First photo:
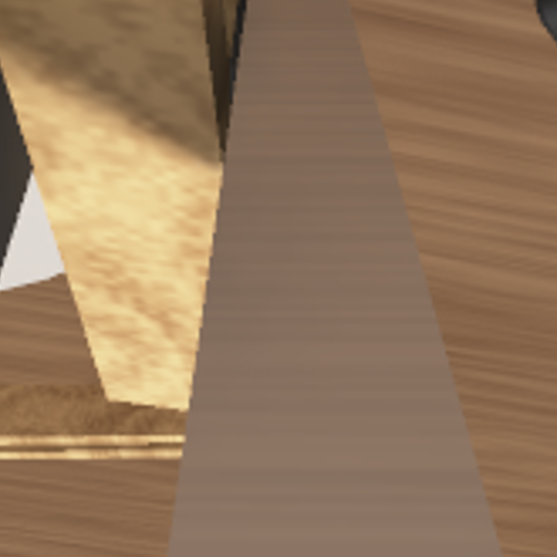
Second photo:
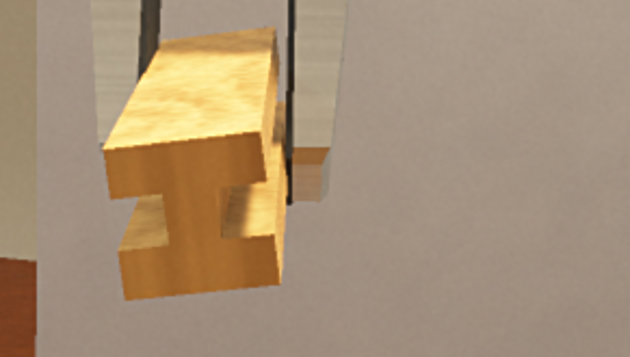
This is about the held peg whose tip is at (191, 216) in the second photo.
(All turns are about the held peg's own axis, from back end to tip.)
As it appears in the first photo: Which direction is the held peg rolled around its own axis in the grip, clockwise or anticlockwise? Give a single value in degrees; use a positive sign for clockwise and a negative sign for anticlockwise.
+8

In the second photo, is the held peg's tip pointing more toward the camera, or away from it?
Toward

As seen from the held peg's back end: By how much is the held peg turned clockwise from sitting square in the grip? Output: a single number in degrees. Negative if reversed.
+8
